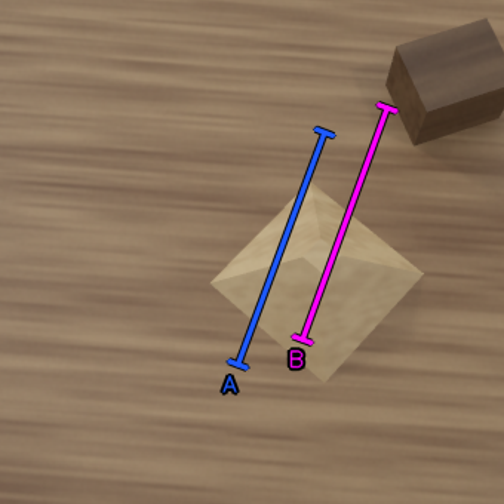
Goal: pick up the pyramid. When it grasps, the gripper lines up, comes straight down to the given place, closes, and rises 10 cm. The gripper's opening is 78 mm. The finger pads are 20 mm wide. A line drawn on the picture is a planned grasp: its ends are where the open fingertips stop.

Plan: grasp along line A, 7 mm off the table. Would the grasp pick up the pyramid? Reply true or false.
false
